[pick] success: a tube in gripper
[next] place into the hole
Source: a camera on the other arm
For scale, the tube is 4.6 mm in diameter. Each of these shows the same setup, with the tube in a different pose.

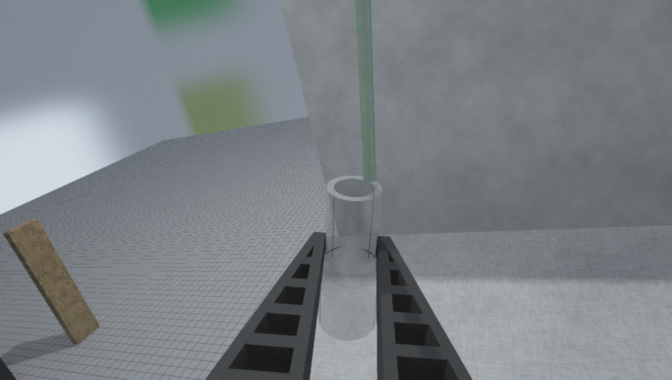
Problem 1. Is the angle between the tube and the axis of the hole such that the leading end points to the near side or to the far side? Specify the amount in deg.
Near side, 4 deg
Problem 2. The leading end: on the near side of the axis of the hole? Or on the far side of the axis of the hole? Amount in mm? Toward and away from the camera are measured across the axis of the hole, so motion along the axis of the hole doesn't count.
Far side, 3.0 mm
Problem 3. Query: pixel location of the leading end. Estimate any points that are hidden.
(369, 179)

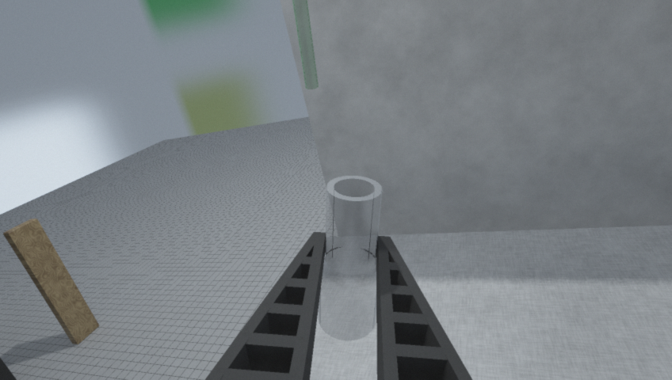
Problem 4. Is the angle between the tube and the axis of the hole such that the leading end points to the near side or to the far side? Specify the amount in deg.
Far side, 10 deg
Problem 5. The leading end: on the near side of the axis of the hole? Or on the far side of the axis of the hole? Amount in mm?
Far side, 18.8 mm
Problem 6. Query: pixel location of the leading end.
(312, 86)

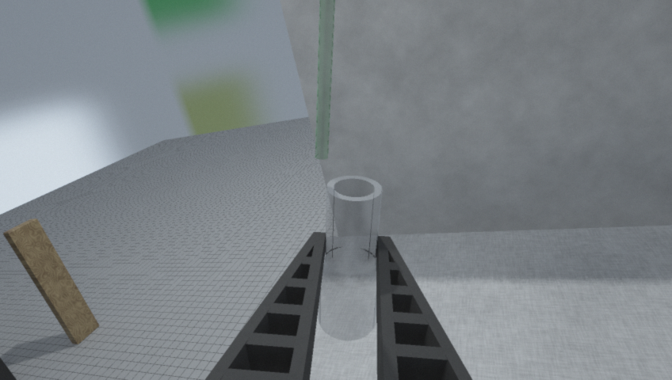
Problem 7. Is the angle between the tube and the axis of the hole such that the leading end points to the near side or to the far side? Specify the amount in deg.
Near side, 2 deg
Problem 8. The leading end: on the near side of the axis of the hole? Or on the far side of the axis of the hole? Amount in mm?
Far side, 6.4 mm
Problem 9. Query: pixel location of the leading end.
(321, 157)

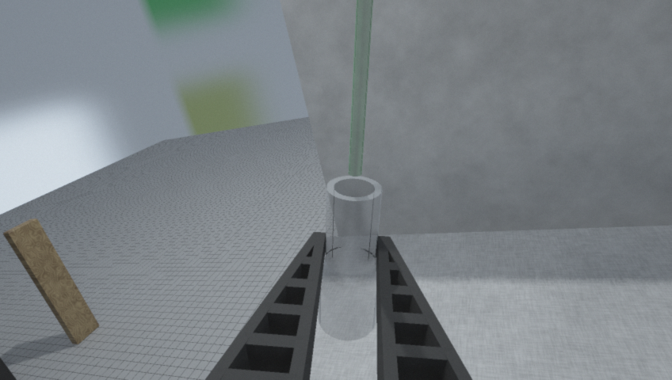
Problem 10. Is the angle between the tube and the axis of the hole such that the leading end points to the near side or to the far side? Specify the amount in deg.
0 deg
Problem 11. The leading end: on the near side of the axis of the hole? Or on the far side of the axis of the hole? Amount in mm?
0.0 mm
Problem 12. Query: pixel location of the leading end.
(355, 173)

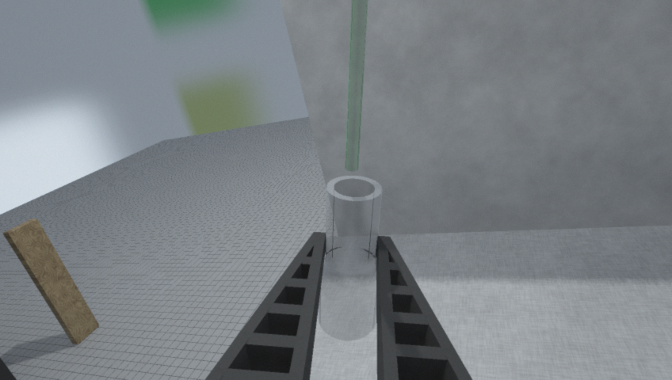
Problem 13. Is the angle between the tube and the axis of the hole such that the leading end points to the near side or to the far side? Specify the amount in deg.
0 deg
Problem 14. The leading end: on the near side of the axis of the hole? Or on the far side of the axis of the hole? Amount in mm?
Far side, 0.9 mm
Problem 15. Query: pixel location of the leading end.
(351, 168)

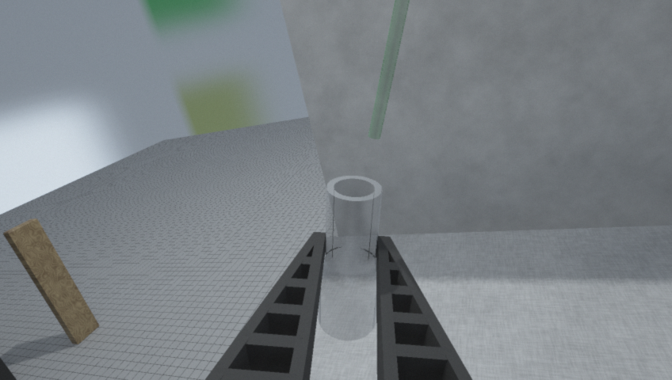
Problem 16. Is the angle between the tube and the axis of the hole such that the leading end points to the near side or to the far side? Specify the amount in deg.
Far side, 2 deg
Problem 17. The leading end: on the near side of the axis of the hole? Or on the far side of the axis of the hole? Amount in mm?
Far side, 18.9 mm
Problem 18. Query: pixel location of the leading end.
(374, 136)
